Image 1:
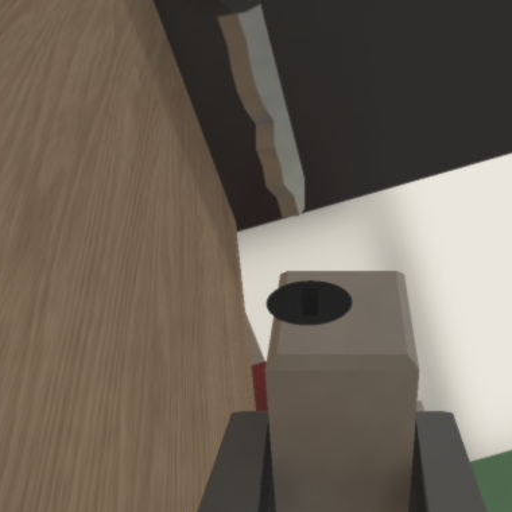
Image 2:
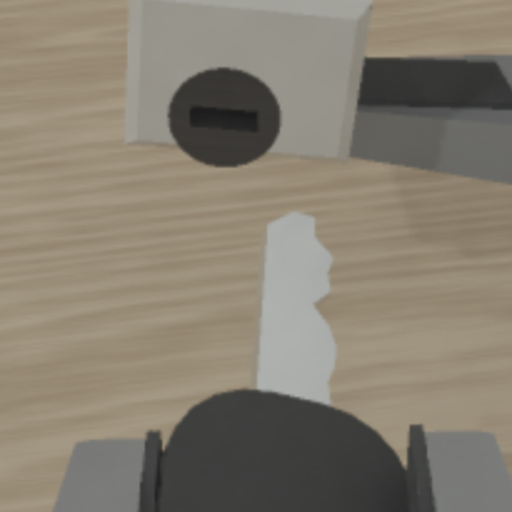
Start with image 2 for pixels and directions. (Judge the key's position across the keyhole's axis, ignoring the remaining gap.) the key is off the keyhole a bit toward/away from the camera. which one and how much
away, 2 mm
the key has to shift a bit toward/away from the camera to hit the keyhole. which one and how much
toward, 2 mm
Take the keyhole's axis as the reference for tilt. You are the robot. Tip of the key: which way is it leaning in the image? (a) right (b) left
a
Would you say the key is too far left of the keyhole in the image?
No
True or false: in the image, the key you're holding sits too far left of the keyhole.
False
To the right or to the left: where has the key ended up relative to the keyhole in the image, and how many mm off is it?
To the right, 9 mm
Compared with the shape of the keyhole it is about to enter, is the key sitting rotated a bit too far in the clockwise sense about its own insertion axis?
Yes
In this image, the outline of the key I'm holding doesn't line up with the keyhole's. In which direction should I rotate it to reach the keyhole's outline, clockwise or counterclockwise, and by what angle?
Counterclockwise, 13°.
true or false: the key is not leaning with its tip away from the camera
true
